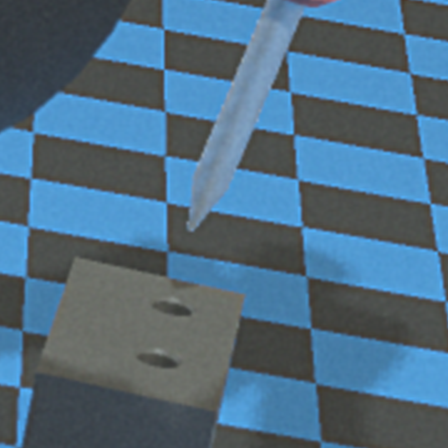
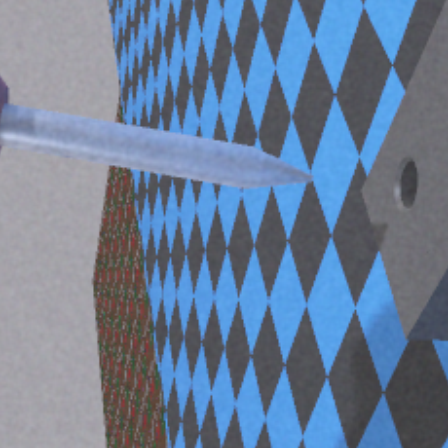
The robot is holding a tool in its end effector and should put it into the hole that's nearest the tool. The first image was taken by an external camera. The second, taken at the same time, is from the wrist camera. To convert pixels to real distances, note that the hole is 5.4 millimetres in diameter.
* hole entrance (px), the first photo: [172, 306]
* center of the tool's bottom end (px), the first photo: [190, 230]
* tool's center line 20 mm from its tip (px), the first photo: [246, 97]
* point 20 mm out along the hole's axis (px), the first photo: [202, 166]
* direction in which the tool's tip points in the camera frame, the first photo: [-0.34, 0.87, 0.36]
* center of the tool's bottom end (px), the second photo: [312, 178]
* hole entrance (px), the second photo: [405, 184]
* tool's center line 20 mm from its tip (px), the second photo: [137, 148]
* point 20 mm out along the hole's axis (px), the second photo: [234, 177]
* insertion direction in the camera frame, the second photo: [0.99, 0.03, 0.11]
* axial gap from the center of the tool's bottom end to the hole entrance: 11.0 mm
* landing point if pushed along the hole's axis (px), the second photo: [405, 182]
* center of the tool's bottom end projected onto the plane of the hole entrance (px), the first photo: [174, 306]

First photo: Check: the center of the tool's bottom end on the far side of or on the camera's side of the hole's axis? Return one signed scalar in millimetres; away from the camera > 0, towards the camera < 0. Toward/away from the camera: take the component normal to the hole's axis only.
-0.1

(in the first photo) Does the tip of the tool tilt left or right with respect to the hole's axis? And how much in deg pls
10° left

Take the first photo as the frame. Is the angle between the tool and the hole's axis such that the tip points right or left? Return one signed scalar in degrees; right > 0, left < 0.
-10

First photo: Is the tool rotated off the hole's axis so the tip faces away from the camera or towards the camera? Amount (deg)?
0°
